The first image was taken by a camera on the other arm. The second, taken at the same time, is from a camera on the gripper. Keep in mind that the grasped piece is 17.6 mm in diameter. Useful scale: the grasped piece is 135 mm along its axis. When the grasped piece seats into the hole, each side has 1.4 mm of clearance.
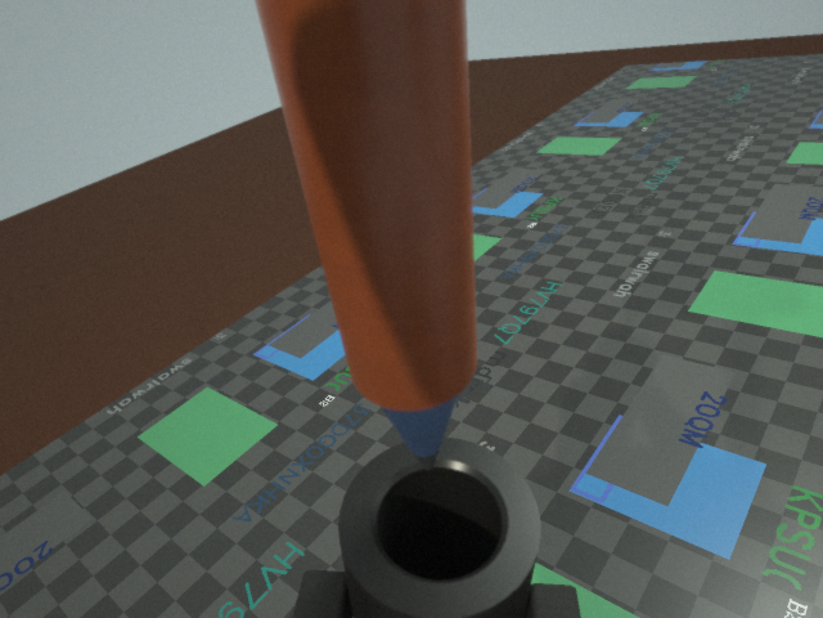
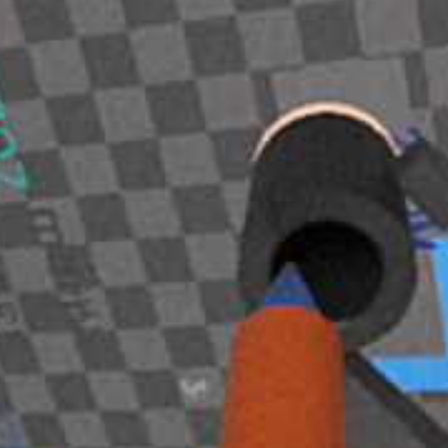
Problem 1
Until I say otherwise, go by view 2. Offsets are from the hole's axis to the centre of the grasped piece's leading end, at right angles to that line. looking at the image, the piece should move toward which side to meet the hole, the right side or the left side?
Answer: the right side
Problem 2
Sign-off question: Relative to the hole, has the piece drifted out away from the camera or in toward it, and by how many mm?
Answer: In toward the camera, 3.1 mm
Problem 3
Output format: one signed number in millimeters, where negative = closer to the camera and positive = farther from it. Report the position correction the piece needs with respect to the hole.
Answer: 3.1
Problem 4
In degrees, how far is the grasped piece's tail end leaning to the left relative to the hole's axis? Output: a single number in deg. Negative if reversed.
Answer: 0
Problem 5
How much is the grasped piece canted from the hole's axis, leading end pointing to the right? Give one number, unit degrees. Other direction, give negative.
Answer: 0
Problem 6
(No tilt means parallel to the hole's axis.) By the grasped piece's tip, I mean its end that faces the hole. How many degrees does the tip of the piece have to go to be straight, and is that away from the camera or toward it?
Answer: 6°, away from the camera
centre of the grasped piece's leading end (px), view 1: [428, 465]
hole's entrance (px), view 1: [439, 515]
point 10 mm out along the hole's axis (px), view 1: [439, 477]
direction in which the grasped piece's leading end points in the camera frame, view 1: [0.08, 0.74, 0.67]
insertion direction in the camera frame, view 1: [0.00, 0.79, 0.62]
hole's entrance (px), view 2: [326, 275]
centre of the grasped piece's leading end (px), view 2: [290, 267]
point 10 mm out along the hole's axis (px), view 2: [326, 300]
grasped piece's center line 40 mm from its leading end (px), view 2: [283, 410]
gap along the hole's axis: 3.8 mm
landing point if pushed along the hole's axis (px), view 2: [290, 258]
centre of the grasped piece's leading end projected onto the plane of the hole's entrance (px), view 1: [428, 479]
